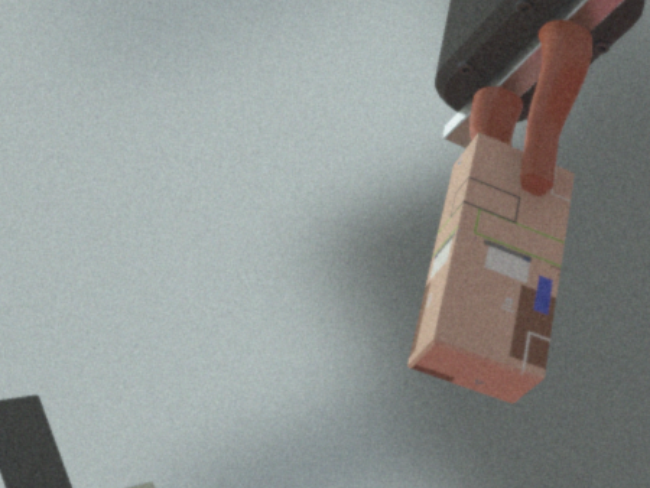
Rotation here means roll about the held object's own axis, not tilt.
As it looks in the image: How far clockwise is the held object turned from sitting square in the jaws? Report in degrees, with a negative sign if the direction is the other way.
-6

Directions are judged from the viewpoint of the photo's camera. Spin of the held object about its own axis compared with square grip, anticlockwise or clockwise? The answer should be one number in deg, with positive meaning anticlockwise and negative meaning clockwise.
6

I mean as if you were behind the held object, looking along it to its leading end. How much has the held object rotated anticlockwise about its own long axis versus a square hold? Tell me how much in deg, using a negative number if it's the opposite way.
-6

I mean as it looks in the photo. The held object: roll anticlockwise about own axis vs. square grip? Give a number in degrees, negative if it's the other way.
6
